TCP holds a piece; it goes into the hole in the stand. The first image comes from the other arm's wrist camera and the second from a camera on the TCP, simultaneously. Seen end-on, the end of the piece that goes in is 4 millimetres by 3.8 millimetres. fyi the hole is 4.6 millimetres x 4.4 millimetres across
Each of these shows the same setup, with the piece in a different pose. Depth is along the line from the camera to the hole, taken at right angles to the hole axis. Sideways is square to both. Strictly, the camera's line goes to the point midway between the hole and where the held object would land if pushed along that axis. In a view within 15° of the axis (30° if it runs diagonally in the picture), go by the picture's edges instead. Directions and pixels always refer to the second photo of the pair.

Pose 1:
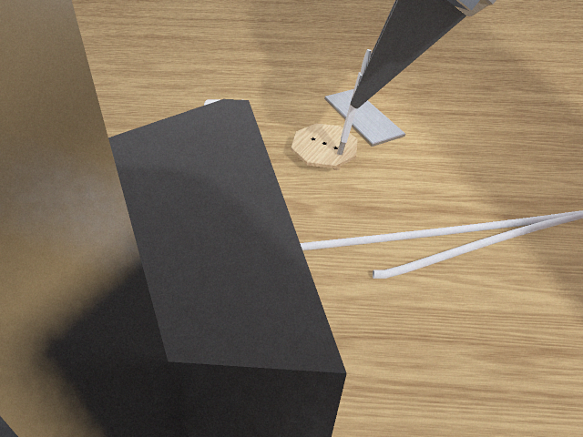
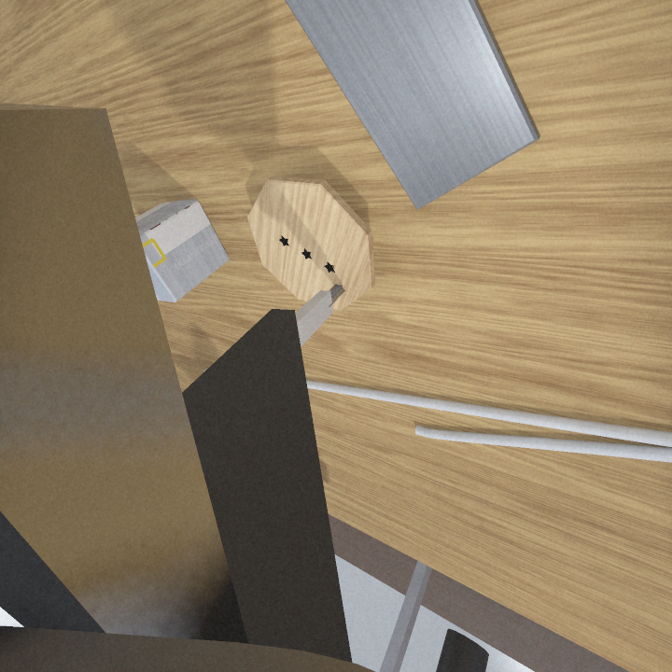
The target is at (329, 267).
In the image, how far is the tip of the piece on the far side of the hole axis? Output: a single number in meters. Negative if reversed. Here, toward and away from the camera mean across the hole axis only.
0.0035

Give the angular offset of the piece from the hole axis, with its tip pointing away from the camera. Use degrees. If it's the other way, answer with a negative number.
15

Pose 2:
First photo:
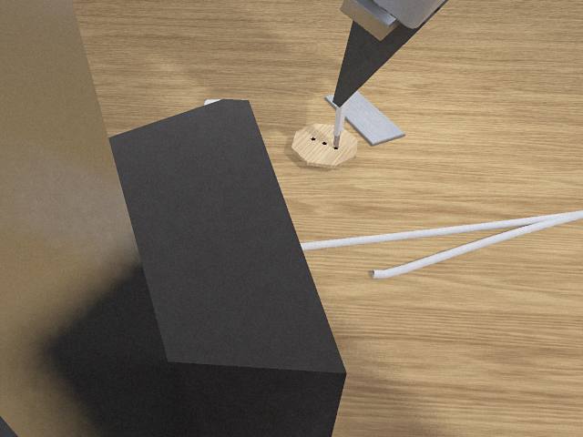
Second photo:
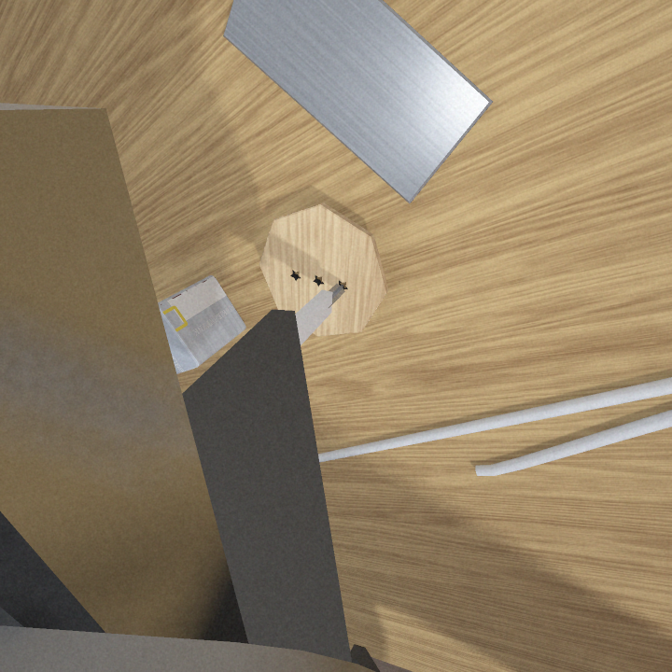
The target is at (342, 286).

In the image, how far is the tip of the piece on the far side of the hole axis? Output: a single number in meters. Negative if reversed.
0.0000

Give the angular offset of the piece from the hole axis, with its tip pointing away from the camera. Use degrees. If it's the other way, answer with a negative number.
0

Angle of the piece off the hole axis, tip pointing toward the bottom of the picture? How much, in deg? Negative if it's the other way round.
0
